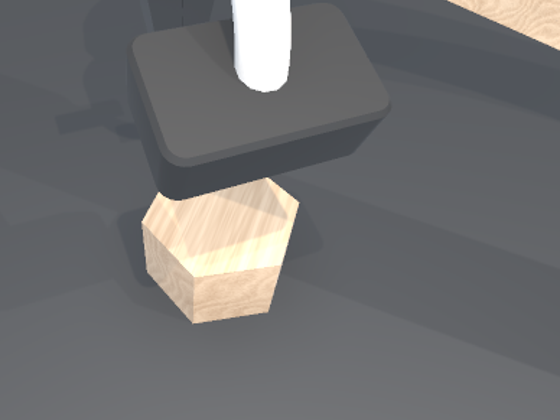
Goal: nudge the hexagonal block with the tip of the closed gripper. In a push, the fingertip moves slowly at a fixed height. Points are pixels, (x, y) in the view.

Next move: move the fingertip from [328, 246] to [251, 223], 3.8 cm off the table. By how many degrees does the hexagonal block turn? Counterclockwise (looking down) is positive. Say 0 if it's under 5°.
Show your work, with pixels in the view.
In the view, it goes mostly left.
The center of mass is at [219, 238]. Projected to the push's height, it's at [221, 217].
The push's line passes through the center of mass.
Pushing left, through the center of mass, slides it with almost no turn.
Answer: 0
